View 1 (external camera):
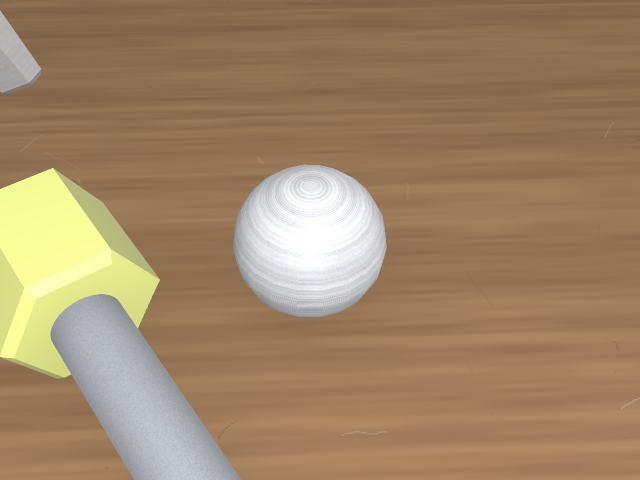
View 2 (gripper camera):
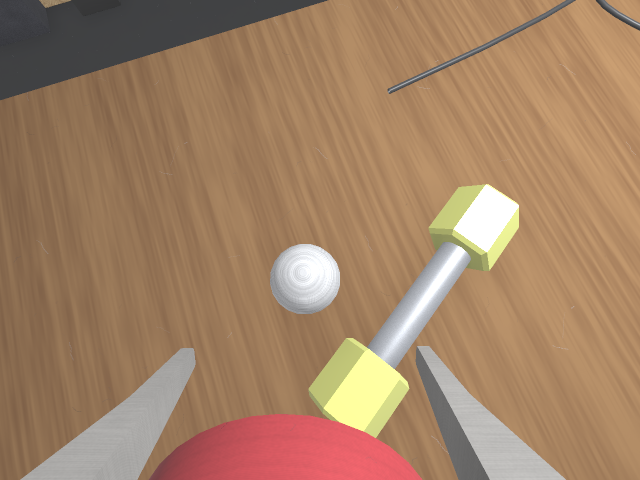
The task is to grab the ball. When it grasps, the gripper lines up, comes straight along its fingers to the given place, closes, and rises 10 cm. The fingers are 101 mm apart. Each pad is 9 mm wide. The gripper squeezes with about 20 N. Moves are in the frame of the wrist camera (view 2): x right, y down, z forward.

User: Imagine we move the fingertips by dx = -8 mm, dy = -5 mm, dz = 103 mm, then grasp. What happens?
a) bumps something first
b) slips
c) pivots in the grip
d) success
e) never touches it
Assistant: b

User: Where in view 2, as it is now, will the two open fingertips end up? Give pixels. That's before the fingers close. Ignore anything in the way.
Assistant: [231, 305] and [368, 303]
